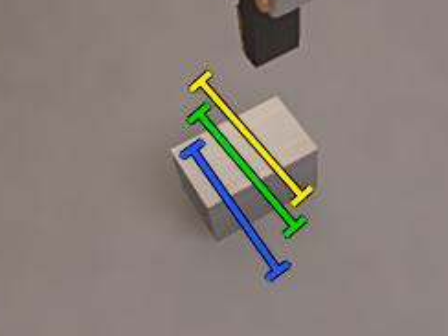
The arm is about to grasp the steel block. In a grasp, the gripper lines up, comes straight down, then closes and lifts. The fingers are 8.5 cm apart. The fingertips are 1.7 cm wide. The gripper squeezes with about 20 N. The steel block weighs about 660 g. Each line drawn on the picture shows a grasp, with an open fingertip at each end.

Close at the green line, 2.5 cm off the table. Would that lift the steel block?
Yes
